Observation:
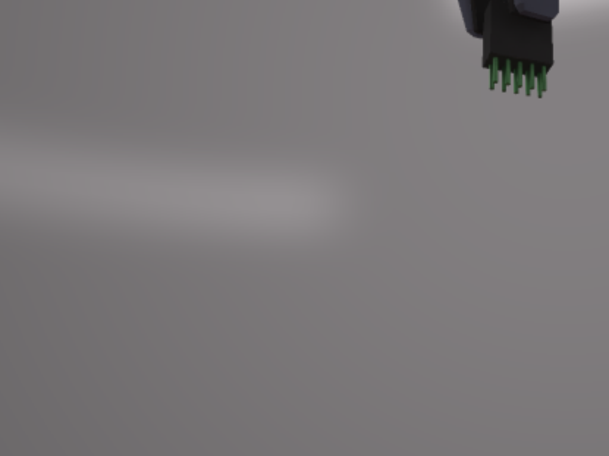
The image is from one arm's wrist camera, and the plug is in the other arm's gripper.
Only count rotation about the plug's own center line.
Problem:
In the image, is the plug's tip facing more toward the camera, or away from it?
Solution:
toward
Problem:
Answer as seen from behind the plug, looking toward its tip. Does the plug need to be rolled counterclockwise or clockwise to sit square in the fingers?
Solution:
counterclockwise
